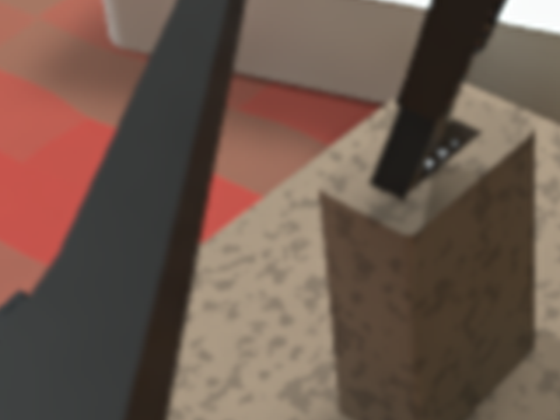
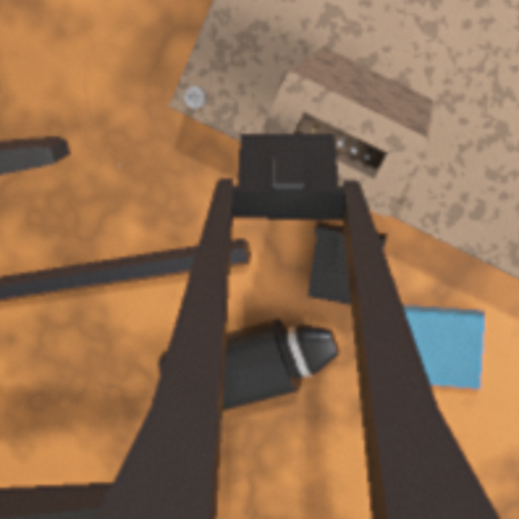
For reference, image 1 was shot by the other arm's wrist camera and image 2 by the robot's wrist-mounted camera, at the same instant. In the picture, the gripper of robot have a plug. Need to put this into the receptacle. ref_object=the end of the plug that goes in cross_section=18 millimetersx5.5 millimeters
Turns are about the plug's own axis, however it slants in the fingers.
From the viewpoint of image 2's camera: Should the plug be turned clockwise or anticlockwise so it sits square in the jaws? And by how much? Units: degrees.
0.0°
